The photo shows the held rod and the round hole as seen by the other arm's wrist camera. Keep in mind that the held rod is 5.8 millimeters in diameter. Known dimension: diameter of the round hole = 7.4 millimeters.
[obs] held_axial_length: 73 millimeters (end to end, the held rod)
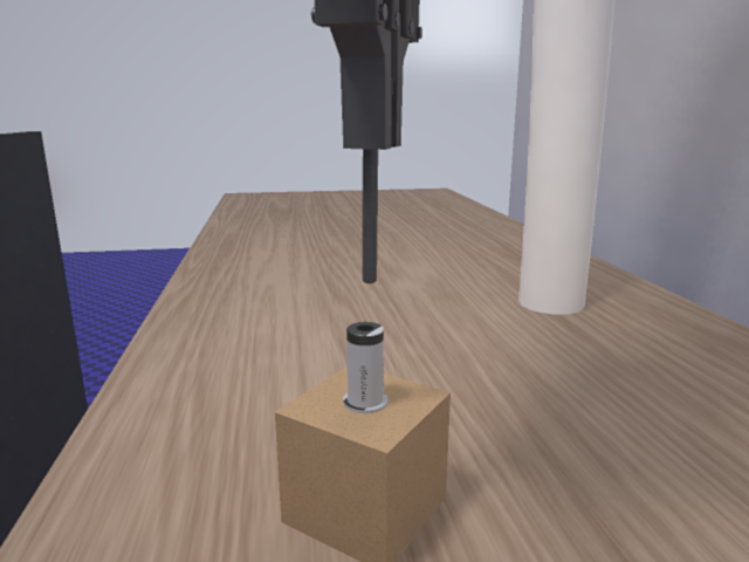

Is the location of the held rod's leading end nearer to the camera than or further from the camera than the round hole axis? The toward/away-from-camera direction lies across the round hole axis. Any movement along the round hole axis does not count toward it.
Nearer
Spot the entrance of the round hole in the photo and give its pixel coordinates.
(365, 328)
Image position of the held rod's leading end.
(369, 282)
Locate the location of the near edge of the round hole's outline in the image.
(365, 331)
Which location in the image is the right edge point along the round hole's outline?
(374, 328)
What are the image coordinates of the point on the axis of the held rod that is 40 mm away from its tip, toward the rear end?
(370, 178)
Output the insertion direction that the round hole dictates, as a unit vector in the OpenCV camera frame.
[0.00, 0.96, 0.29]
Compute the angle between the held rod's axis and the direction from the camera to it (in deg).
72 degrees
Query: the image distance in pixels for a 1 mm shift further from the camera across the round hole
0.9
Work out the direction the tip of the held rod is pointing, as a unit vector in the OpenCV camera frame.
[-0.01, 0.95, 0.30]
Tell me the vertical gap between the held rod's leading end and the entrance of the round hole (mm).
21.8 mm
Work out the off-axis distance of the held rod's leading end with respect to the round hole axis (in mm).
6.6 mm
